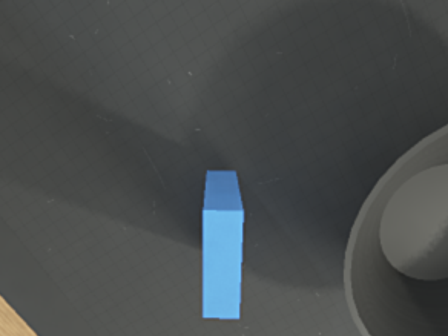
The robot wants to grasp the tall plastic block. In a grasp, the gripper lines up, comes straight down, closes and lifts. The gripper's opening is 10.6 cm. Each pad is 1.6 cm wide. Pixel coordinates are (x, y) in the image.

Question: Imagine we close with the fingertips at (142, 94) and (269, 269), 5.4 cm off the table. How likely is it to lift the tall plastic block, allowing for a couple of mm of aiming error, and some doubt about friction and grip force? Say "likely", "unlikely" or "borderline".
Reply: unlikely
